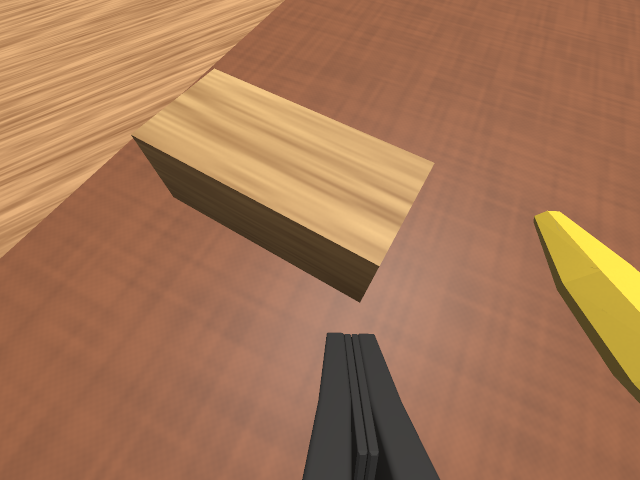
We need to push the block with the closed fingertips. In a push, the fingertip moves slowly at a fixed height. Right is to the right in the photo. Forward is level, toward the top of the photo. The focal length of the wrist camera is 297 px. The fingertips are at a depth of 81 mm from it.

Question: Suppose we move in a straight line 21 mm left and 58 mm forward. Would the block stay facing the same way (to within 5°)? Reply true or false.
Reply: false

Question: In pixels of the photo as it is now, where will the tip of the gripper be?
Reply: [283, 188]

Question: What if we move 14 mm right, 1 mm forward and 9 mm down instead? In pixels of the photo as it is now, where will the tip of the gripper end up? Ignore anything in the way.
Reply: [391, 359]
